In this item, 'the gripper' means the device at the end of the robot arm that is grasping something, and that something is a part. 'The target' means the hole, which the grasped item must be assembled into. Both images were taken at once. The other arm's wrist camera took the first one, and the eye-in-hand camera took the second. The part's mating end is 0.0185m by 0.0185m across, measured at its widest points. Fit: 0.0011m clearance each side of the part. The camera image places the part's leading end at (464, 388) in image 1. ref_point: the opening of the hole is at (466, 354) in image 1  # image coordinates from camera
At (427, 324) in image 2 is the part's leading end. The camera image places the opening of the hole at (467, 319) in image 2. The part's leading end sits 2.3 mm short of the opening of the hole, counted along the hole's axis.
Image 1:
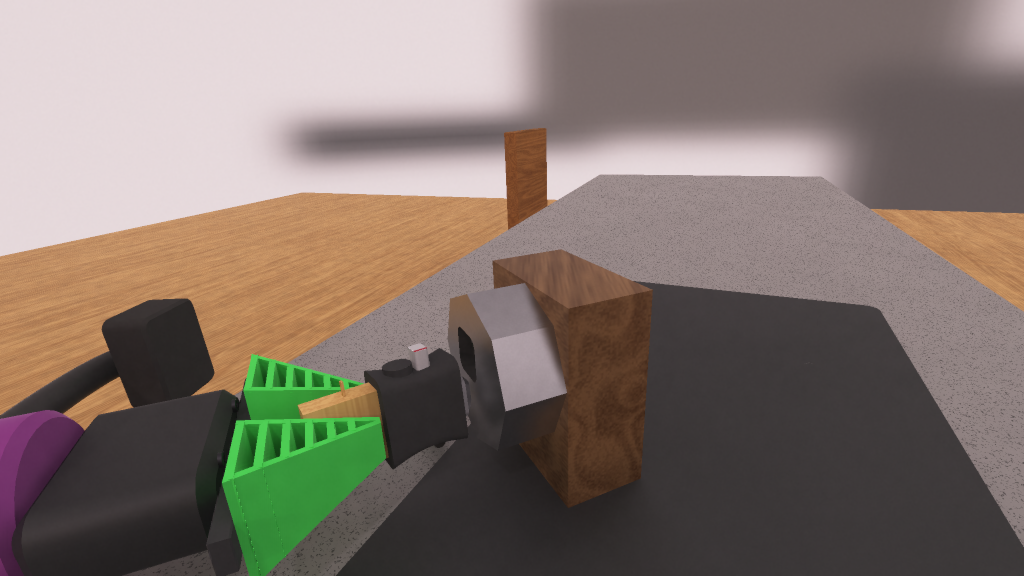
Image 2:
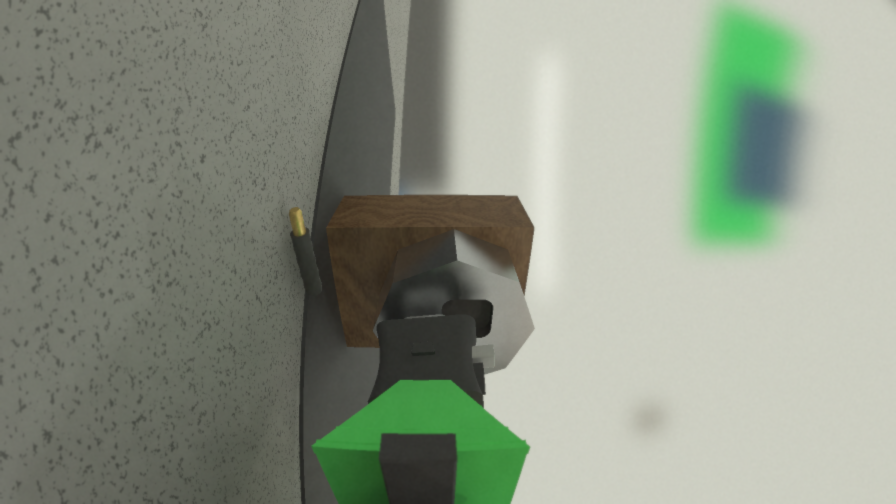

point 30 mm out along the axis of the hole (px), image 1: (396, 371)
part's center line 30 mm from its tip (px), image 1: (399, 412)
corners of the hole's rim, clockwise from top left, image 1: (457, 323), (473, 341), (477, 386), (460, 365)
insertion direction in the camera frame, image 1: [0.90, -0.17, 0.39]
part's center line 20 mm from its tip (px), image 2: (427, 365)
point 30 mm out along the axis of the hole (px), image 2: (473, 375)
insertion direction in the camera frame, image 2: [-0.04, -0.50, 0.87]
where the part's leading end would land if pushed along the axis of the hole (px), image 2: (427, 320)
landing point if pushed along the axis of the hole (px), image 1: (469, 387)
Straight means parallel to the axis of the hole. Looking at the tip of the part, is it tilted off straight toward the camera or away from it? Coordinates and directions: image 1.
Away
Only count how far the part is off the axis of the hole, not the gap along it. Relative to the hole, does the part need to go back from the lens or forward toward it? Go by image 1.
Forward toward the lens, 8 mm.
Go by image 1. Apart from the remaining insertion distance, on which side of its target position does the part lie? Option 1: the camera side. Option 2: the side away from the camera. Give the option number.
2
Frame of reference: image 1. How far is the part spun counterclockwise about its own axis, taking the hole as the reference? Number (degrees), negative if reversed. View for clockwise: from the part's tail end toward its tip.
+6
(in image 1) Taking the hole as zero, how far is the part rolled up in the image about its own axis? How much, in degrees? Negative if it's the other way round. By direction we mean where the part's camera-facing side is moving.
+6
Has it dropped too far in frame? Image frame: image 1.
Yes
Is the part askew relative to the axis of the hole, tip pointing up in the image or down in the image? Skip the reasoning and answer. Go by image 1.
up
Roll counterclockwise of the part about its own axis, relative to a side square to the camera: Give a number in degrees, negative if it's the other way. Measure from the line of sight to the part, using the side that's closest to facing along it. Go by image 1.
-27
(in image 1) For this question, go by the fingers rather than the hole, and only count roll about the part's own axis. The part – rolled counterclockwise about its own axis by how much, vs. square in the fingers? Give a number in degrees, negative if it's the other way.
+6
